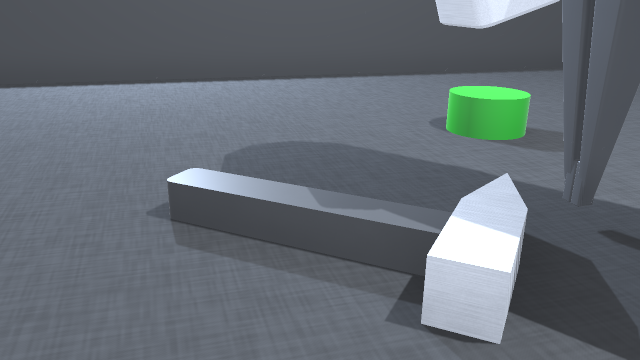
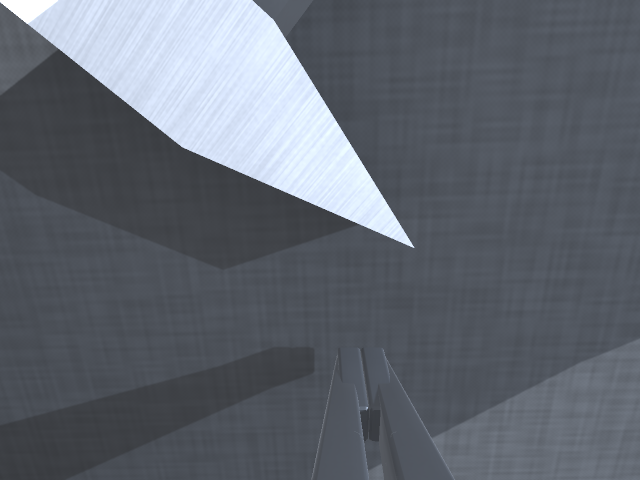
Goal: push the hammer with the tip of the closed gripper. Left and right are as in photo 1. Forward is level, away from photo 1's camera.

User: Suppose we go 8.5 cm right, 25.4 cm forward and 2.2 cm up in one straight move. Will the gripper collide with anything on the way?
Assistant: No
